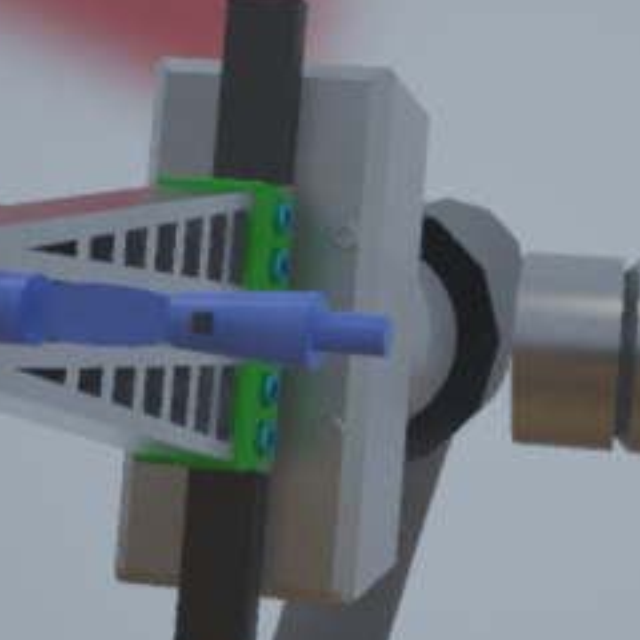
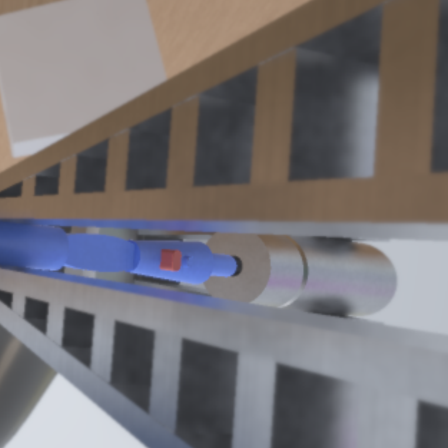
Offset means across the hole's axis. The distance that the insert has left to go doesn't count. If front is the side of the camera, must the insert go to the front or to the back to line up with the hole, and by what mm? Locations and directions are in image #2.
To the back, 10 mm.
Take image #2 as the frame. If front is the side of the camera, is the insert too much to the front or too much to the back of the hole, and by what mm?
Too much to the front, 10 mm.
